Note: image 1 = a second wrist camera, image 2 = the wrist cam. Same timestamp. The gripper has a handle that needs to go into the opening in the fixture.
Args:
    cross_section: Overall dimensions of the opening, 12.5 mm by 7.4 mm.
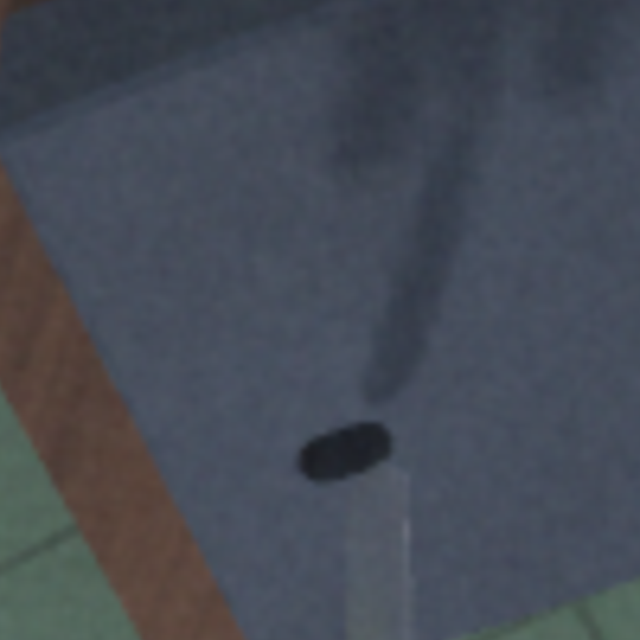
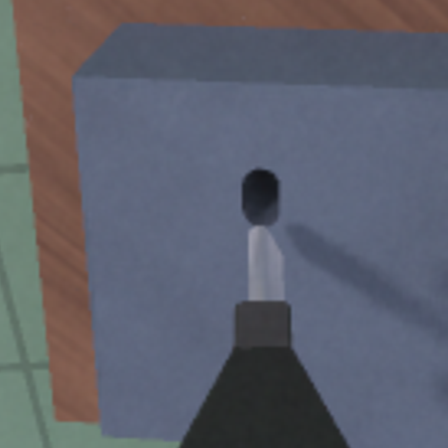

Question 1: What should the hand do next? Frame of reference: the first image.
Tilt the handle's tail end 5° right and 7° farther from the camera, pivoting on its leading end. Twist it 28° clockwise, as seen from its tail end. Shift the handle 3.0 mm left and 2.8 mm farther from the camera. Then guide it straight in.

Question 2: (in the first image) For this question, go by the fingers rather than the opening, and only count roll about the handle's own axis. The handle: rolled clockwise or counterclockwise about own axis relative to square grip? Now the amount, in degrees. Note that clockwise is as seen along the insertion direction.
Counterclockwise, 28°

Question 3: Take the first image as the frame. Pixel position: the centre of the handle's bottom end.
[375, 476]

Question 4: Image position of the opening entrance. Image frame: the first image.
[345, 452]

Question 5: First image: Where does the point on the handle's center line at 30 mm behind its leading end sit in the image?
[378, 606]

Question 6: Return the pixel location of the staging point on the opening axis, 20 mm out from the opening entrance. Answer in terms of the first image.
[363, 545]

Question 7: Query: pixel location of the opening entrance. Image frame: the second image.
[261, 198]

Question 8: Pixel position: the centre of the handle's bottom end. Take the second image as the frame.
[265, 238]

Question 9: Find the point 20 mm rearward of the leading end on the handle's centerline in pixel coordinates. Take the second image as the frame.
[266, 282]

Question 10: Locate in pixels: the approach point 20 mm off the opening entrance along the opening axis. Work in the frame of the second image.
[245, 243]

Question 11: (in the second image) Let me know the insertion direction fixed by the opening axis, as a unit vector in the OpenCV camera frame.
[0.10, -0.41, 0.91]

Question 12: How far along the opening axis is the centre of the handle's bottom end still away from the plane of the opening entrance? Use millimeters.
10.4 mm

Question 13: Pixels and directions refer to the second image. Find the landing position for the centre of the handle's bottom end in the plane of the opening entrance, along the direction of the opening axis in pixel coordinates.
[273, 215]

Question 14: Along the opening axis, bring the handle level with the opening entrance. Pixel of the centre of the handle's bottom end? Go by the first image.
[365, 430]

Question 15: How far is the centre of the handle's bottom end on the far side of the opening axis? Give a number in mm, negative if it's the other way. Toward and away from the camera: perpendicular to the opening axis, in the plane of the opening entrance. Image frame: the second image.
2.6

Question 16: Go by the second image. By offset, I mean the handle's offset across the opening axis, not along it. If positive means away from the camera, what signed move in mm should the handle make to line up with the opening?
-2.6 mm

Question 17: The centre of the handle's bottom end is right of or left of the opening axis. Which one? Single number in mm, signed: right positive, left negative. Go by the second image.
3.2
